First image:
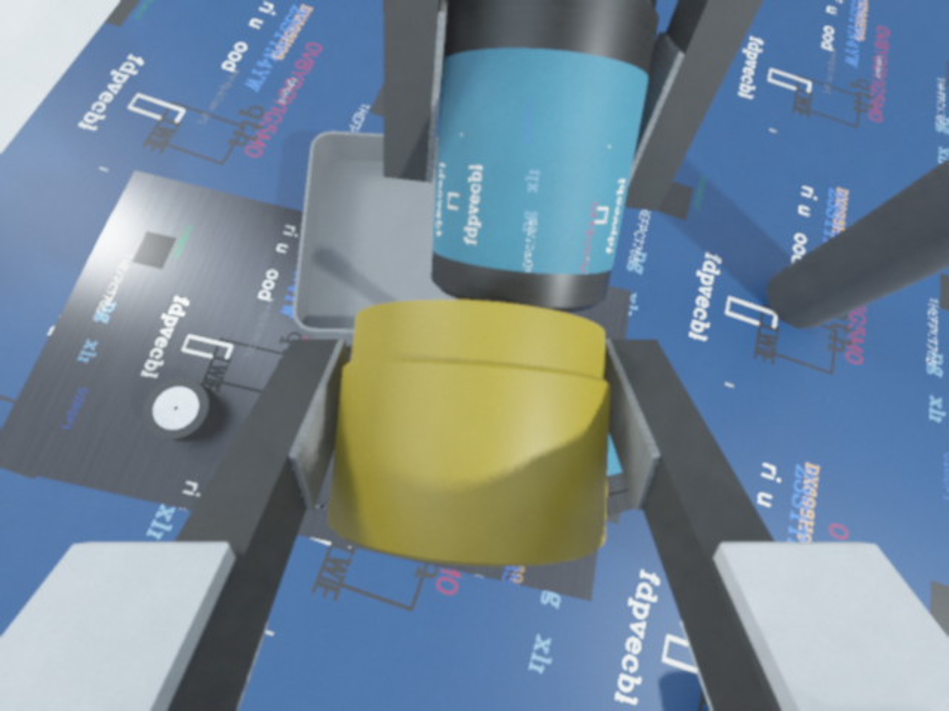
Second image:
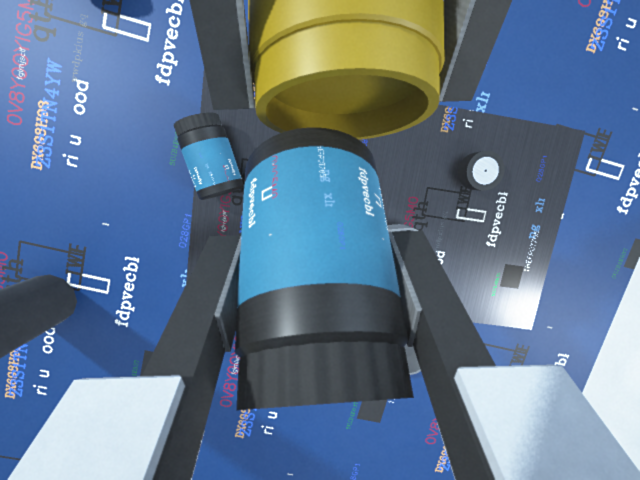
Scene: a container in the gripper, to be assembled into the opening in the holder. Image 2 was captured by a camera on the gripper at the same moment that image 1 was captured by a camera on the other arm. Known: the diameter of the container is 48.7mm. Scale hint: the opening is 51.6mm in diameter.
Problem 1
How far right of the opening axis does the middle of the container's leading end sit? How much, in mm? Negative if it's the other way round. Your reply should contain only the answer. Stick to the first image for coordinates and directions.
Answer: +8.9
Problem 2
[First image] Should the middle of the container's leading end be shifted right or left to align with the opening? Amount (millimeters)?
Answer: left, 8.9 mm
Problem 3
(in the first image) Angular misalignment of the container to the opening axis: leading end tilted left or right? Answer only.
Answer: left
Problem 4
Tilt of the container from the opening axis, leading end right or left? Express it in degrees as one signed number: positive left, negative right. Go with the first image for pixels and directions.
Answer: +2
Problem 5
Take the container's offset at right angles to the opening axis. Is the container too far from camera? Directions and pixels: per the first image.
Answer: Yes
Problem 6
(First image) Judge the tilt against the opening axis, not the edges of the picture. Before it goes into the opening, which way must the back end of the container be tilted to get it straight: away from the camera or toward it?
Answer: The back end must be tilted 28° away from the camera.
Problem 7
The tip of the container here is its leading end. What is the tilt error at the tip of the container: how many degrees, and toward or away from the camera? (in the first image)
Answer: 28° away from the camera
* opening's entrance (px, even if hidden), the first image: [479, 330]
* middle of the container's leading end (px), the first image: [517, 290]
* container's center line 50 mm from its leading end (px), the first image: [540, 90]
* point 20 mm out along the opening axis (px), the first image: [485, 250]
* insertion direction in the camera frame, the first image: [-0.07, 0.99, -0.13]
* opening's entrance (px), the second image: [345, 114]
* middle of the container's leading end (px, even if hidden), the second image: [310, 173]
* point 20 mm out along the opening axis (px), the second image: [346, 175]
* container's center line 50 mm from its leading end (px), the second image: [319, 300]
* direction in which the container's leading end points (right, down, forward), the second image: [-0.06, -0.89, 0.46]
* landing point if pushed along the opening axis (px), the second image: [310, 132]
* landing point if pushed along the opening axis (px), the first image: [513, 344]
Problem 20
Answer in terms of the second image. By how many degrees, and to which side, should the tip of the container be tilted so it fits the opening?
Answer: 3° to the right
